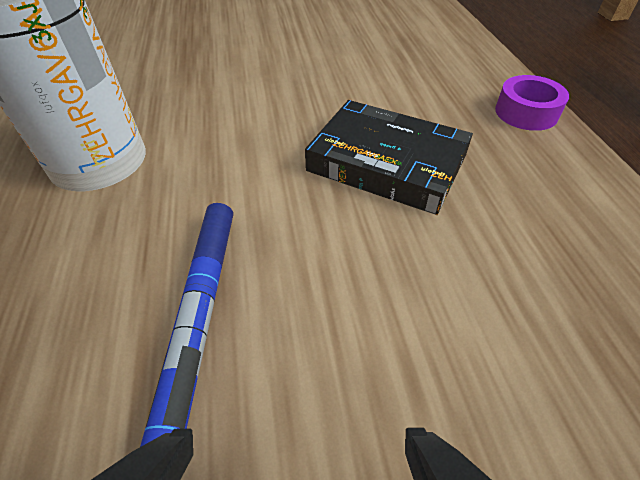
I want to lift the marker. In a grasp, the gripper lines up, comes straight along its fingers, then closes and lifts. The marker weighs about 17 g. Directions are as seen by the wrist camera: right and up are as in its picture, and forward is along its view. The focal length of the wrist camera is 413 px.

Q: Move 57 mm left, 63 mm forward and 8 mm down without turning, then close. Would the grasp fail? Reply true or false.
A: false

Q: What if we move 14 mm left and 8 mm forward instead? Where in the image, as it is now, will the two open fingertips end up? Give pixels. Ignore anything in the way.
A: [156, 428] and [353, 427]
